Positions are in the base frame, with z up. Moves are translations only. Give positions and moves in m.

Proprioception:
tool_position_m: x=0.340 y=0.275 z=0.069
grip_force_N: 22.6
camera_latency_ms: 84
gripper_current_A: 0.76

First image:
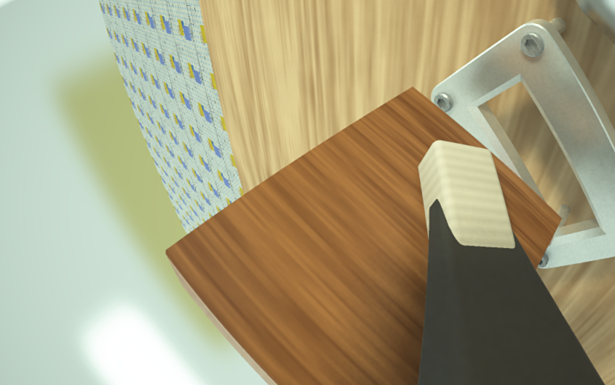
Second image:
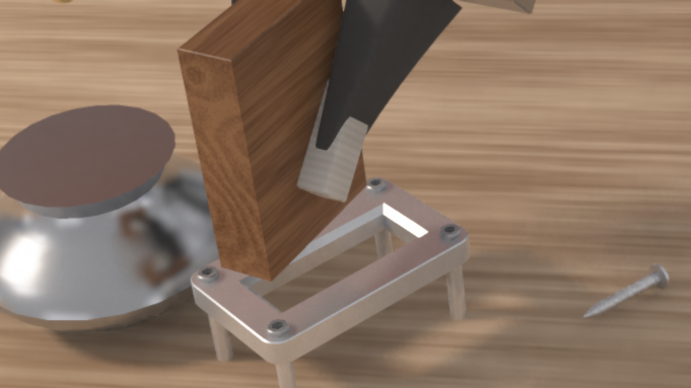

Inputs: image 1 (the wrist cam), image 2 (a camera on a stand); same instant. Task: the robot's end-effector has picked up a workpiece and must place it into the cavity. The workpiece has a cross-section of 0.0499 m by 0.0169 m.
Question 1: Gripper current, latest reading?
0.76 A
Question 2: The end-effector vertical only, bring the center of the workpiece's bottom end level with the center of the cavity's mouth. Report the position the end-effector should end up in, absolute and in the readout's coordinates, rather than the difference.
x=0.340 y=0.275 z=0.048
